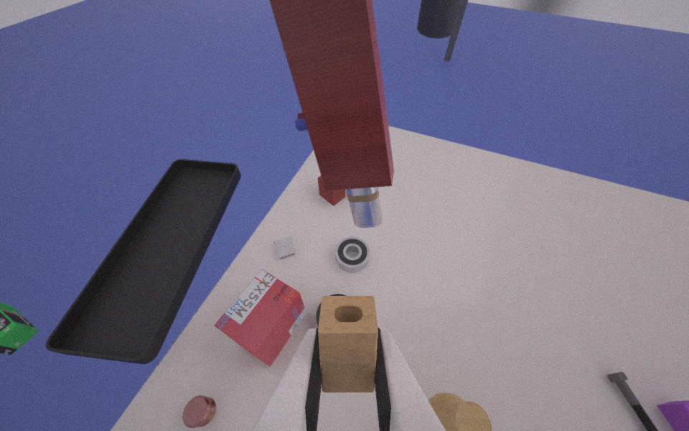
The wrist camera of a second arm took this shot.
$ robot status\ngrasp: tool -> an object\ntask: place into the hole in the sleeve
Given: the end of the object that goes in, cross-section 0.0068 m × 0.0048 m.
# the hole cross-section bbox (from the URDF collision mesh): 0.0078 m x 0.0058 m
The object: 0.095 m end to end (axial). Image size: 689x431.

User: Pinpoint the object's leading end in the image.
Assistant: [368, 221]
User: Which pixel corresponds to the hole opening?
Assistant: [348, 313]
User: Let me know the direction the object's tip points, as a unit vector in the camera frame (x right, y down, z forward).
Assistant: [0.21, 0.81, 0.54]
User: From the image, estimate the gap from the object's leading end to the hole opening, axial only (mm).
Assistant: 28 mm
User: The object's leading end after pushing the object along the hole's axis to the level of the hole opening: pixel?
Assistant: [365, 311]
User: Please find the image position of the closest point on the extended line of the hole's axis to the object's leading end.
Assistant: [348, 222]
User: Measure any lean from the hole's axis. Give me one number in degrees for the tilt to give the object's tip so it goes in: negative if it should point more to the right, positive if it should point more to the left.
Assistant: +11.5°
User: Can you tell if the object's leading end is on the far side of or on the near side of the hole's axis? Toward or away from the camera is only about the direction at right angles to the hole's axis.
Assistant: far side
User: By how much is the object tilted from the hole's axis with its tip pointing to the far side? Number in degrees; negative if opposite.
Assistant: 9.5
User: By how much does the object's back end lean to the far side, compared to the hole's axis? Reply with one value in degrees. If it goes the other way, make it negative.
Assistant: -9.5
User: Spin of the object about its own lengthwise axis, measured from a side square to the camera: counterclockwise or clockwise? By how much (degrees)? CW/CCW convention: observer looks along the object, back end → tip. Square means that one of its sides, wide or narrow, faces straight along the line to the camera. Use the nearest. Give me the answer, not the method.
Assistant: clockwise, 15.6°
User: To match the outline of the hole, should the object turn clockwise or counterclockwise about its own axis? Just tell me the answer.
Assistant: counterclockwise
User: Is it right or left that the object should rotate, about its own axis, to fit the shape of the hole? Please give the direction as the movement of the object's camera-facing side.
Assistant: right
